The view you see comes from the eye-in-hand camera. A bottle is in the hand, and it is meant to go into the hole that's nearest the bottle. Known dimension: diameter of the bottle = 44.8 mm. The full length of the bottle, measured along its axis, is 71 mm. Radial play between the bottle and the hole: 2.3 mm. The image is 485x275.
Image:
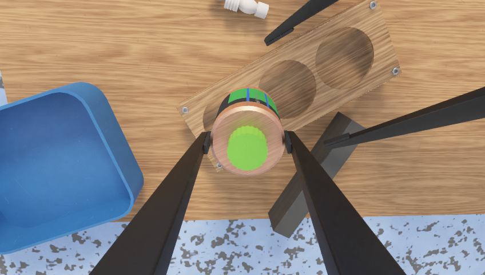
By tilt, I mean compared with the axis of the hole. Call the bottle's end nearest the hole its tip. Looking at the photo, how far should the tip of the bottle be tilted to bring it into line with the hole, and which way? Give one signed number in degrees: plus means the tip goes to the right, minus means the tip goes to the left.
-6°
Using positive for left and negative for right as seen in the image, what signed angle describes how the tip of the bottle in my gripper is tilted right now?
-6°
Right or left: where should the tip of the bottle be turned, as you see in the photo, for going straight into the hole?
left
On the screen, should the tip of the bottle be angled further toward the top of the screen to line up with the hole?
No
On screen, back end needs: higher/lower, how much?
Higher, 3°
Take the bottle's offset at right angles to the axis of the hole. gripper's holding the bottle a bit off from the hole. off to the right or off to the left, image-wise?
to the right
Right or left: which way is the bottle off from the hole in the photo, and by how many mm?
Right, 11.3 mm
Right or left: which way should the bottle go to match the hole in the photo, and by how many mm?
Left, 11.3 mm
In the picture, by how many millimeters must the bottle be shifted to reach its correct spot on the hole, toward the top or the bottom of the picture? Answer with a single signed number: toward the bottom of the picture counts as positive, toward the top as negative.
+10.4 mm
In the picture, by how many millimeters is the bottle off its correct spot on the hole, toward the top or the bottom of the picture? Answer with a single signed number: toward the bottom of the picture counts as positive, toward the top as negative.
-10.4 mm
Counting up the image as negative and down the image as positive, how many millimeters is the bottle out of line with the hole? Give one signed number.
-10.4 mm
